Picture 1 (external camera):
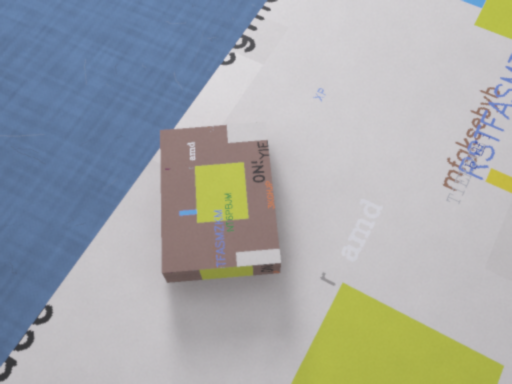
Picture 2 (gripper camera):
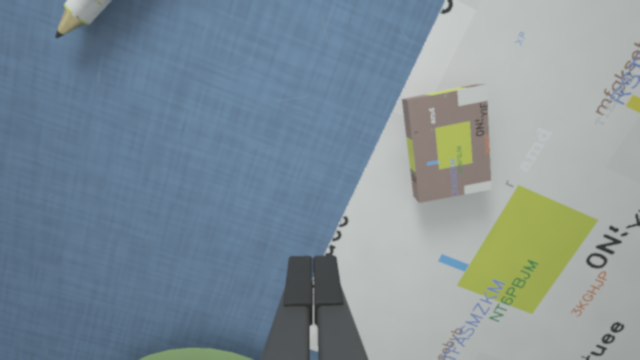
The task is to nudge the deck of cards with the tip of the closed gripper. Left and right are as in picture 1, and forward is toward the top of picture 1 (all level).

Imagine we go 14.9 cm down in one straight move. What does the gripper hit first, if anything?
Nothing
